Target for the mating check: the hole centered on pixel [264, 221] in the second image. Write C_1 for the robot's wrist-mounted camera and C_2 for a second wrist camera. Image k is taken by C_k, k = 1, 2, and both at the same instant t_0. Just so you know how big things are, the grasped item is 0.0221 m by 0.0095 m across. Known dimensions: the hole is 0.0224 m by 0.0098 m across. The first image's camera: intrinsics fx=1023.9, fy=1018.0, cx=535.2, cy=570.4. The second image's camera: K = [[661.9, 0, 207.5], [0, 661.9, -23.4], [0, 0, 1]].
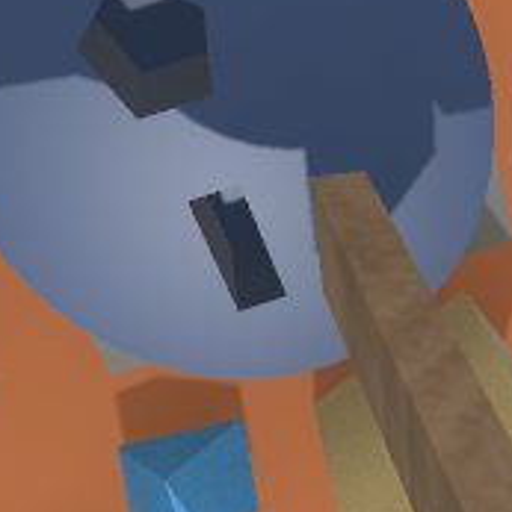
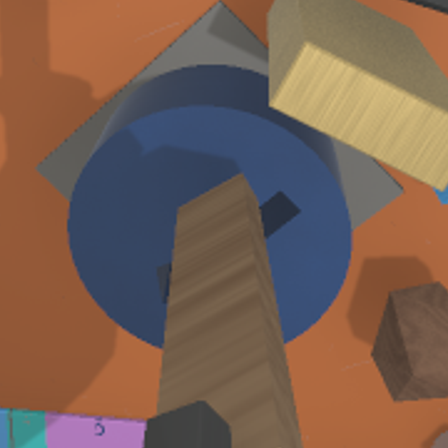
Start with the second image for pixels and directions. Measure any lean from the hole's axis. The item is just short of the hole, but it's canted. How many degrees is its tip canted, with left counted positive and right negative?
+4.5°

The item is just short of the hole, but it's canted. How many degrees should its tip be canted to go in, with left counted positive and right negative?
-4.5°

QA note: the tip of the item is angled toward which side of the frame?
Left

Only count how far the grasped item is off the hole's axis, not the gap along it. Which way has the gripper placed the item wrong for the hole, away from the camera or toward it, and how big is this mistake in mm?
Toward the camera, 12.4 mm.

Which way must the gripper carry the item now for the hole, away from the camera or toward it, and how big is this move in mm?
Away from the camera, 12.4 mm.

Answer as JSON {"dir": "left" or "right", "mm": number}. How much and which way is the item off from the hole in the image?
{"dir": "left", "mm": 14.9}

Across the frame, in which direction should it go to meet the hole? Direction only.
right

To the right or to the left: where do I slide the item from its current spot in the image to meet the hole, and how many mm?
To the right, 14.9 mm

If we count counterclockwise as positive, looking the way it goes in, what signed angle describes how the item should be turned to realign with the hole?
13.7°

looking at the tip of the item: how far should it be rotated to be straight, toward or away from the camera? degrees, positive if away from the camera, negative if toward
-8.9°

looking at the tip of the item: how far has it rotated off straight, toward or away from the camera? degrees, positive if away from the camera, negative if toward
+8.9°

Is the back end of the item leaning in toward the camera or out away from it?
toward
